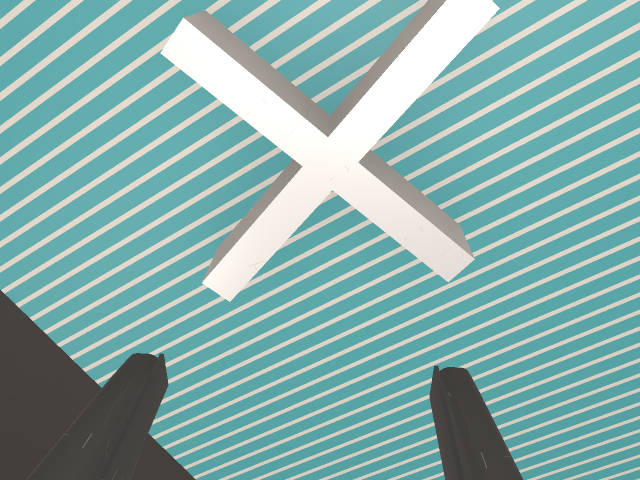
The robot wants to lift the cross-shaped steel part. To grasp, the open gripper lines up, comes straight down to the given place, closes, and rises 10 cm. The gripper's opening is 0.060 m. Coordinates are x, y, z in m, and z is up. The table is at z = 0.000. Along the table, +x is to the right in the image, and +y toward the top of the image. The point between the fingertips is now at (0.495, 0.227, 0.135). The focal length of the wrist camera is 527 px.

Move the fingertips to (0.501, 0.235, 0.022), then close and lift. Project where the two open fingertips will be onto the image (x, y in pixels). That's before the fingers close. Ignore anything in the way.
(263, 166) and (410, 170)

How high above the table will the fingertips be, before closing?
0.022 m

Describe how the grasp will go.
It's held firmly, and lifts cleanly.
